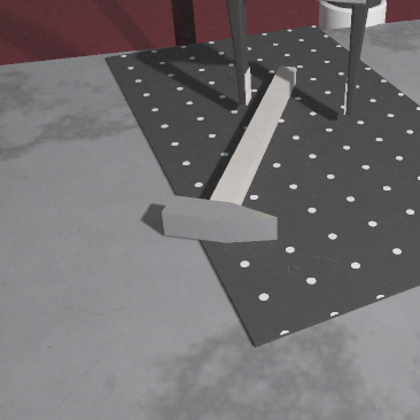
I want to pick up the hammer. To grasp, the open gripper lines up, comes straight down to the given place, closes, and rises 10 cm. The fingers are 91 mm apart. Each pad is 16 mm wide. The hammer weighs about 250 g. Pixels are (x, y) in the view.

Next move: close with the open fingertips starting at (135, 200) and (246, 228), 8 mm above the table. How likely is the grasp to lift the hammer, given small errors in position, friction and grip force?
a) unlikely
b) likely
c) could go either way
a
